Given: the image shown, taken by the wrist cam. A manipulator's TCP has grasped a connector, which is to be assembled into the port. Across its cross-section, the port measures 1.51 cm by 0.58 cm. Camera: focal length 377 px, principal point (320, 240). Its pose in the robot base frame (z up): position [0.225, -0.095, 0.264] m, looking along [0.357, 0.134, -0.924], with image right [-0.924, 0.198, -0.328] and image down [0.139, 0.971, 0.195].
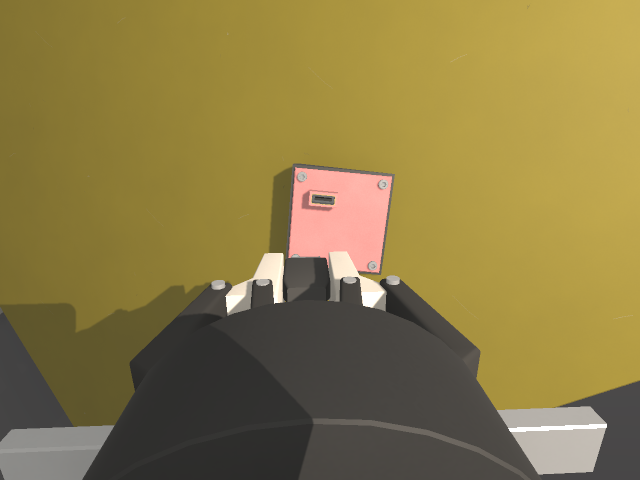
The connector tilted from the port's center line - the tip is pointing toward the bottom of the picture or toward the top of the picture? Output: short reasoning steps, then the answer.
Tip at (305, 261)
30 mm back along its center line: (306, 288)
If it were straight, that would be at (302, 282)
The difference has a component of 6.1 px toward the bottom of the picture
At about 2.28 px/mm, that's 6.1 / 2.28 = 2.7 mm
Its back end leans asin(2.7 / 30) = 5° that way, so its tip points toward the top of the picture
Answer: Up
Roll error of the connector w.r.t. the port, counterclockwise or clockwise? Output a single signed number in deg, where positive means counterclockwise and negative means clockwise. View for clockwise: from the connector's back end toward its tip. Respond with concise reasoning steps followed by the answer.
Across its tip, its midline runs from (291, 261) to (320, 260)
Matched to the port, that would run from (291, 260) to (320, 262)
So it's rolled about 6° counterclockwise
Answer: 6
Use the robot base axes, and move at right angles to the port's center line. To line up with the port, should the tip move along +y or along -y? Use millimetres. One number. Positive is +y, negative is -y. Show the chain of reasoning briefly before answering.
Move right ≈ 8.5 mm, along [-0.93, 0.20, -0.32]
Move toward the bottom of the picture ≈ -20.3 mm, along [0.22, 0.98, -0.03]
y: 8.5 × 0.2 + -20.3 × 0.98 = -18.2 mm
Answer: -18.2
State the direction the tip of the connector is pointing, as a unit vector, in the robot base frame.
[0.33, -0.19, -0.92]
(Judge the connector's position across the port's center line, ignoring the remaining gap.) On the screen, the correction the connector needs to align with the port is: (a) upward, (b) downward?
(a) upward
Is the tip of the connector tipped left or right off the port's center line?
Left
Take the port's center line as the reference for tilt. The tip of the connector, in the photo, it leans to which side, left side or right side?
left
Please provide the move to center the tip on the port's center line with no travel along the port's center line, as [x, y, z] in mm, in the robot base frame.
[-12.4, -18.1, -2.1]
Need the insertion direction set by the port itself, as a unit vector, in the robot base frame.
[0.31, -0.10, -0.95]
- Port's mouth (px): (323, 199)
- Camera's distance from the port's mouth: 25.2 cm
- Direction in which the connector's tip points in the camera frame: [-0.04, -0.32, 0.95]
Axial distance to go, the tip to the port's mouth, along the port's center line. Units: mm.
Can't tell exactly from nearly end-on: probably 56 to 82 mm. A side view would settle it.
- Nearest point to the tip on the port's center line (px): (323, 220)
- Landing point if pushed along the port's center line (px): (310, 229)
